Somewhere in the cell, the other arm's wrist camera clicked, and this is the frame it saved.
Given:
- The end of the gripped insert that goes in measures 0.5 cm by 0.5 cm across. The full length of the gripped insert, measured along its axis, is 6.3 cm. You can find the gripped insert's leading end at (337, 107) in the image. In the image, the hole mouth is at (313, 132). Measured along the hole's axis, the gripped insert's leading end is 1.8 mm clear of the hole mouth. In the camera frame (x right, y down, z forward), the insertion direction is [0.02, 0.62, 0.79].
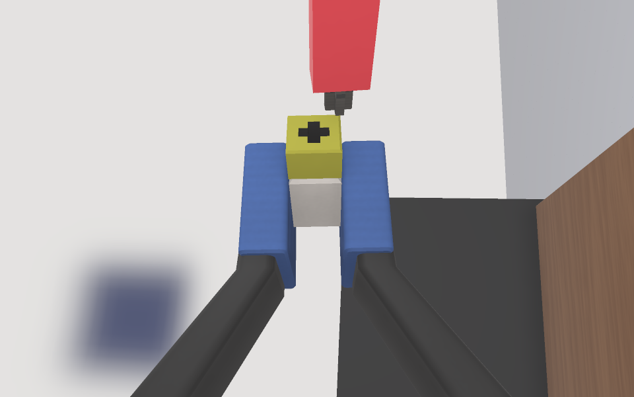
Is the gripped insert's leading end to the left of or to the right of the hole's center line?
Right
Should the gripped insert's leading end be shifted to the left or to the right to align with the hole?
Left
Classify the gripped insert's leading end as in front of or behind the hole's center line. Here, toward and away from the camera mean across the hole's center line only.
Behind
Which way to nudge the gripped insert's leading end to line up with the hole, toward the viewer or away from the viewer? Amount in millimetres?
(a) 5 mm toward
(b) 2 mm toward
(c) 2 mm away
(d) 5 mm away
a
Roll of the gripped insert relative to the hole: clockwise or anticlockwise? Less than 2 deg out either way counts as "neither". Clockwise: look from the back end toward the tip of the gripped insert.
Anticlockwise
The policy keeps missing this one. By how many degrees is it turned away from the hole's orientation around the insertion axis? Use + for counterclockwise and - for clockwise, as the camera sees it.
5°
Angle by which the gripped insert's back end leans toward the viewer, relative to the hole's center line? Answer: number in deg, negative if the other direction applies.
0
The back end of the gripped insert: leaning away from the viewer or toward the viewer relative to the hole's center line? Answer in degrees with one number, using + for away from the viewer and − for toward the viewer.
0
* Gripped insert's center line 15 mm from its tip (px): (341, 32)
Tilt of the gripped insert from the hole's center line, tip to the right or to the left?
Left
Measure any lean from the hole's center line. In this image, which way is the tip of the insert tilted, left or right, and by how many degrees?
Left, 2 degrees
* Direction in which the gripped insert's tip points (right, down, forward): [-0.01, 0.62, 0.79]
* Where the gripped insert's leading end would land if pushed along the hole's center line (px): (337, 114)
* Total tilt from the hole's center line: 2 deg
